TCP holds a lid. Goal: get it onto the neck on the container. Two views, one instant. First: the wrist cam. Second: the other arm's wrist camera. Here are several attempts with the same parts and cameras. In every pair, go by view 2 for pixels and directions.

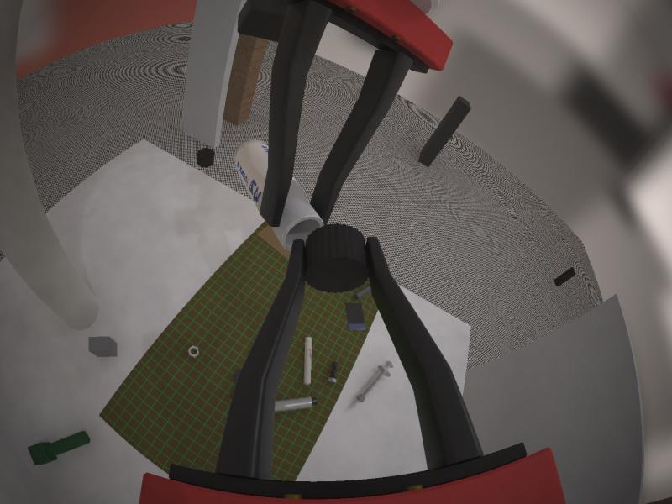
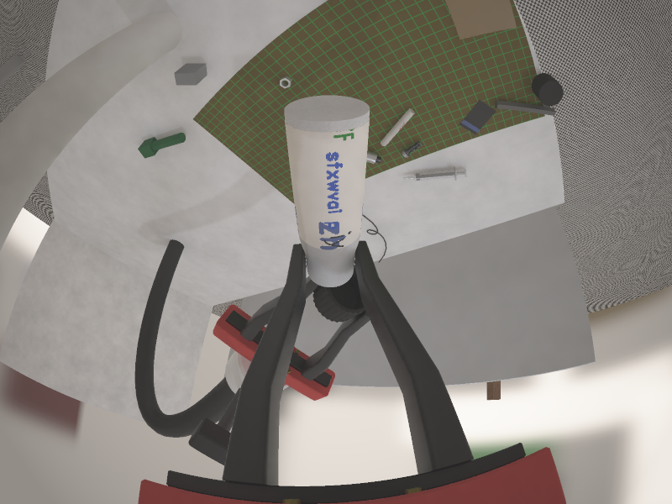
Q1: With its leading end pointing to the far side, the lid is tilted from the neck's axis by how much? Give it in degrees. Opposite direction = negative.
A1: -10
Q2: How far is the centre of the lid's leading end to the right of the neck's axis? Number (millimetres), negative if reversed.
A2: 13
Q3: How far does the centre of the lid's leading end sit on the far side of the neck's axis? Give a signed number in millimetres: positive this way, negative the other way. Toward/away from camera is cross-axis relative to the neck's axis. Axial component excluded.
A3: -3

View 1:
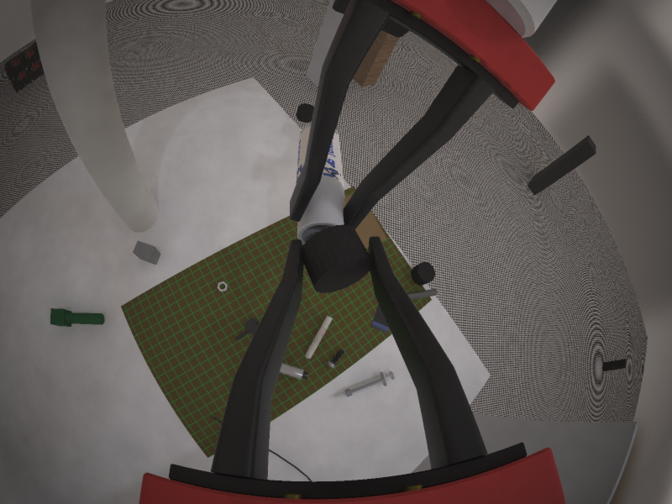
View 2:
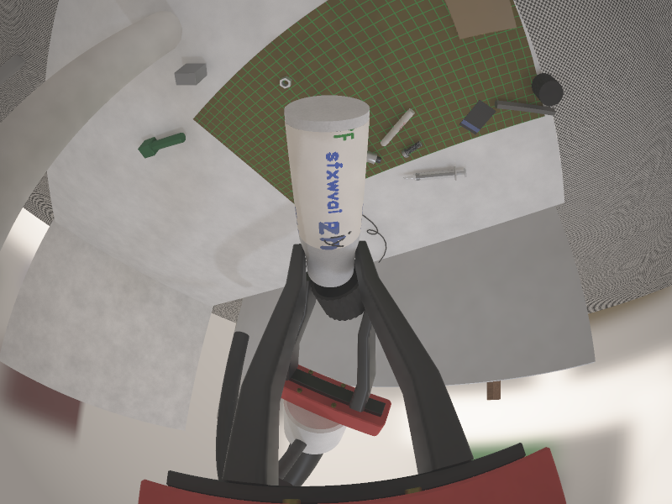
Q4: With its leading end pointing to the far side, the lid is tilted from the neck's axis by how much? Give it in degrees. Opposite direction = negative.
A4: 8
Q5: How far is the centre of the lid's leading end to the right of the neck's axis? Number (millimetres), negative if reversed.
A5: 4
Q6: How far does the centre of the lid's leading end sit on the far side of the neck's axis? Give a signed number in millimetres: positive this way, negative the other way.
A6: -2

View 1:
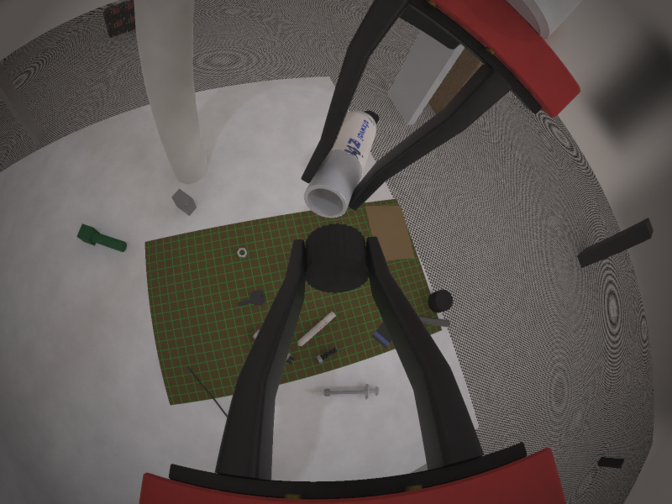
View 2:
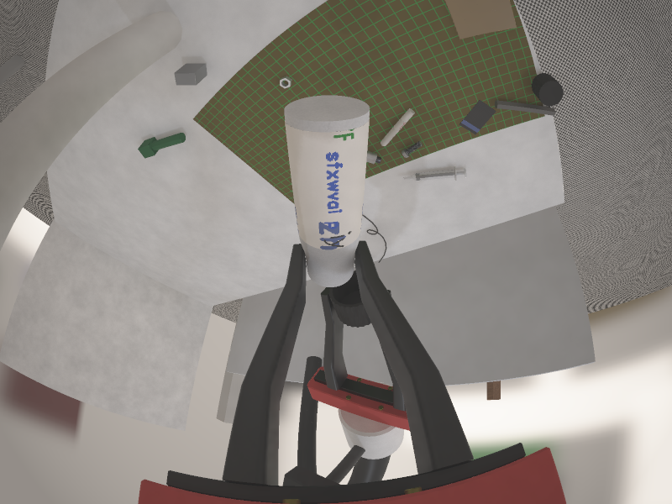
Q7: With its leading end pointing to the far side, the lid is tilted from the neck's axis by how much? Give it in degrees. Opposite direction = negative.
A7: 10
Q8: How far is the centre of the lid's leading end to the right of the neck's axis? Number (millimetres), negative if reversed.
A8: 15
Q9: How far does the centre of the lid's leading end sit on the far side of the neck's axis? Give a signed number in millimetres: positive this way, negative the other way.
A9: 3

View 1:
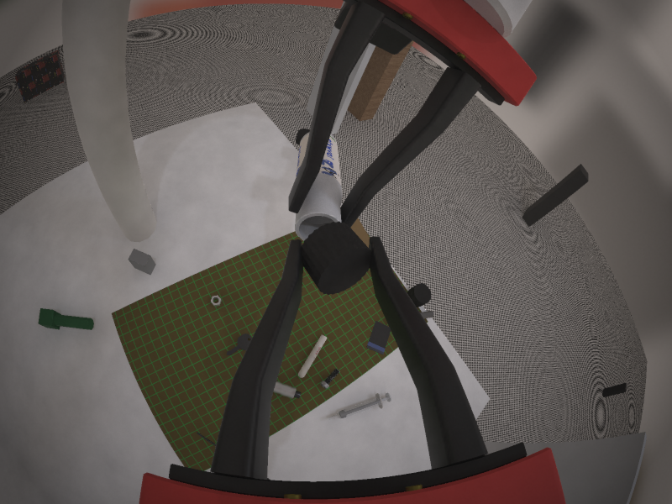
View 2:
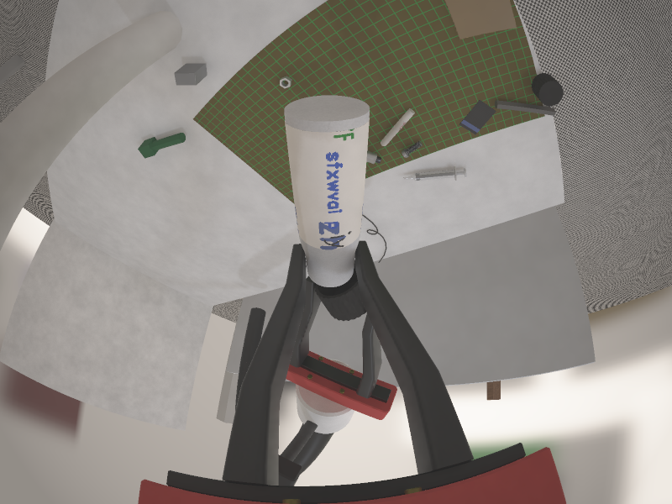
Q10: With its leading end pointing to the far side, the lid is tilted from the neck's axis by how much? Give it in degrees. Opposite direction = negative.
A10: 15
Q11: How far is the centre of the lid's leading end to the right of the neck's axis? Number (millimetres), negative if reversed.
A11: 5
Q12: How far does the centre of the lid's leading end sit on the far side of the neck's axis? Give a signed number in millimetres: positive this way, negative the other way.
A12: 1

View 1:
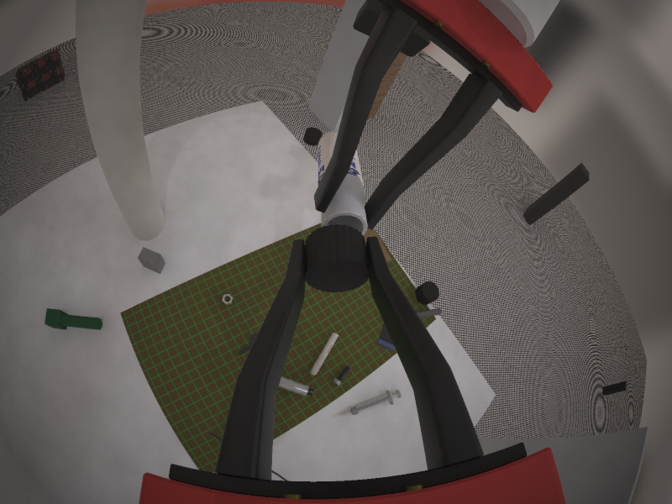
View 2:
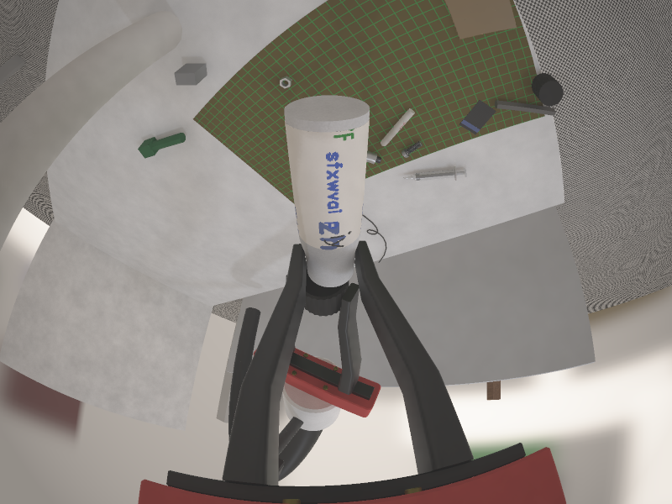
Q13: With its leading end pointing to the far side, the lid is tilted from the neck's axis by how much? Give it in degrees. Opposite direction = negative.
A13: -1
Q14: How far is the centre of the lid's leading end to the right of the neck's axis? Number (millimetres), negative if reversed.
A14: -5
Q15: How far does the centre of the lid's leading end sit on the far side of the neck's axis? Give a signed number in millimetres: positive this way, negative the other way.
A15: 3

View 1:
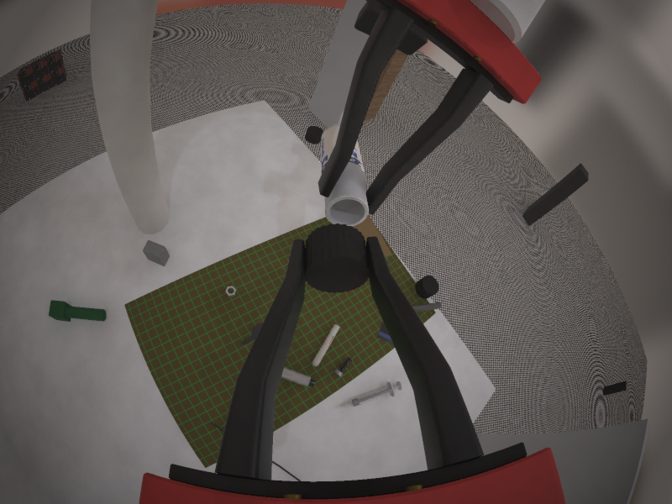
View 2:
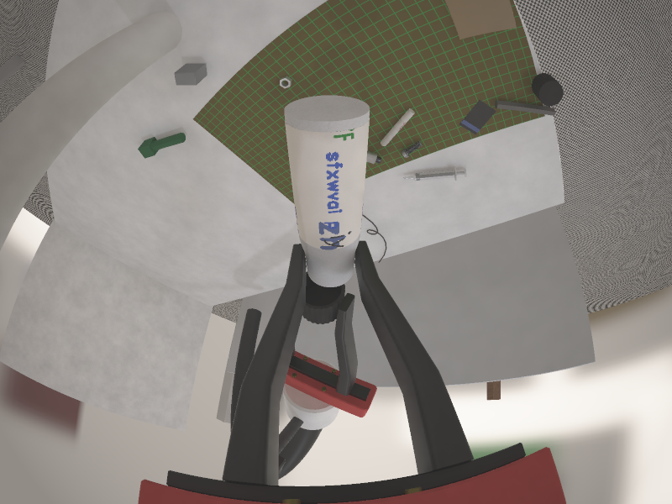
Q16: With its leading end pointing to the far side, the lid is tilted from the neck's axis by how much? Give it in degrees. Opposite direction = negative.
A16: 0
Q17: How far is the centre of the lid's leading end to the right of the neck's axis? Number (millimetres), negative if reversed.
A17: -8
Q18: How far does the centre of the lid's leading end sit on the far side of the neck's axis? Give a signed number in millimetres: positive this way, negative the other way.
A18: 4
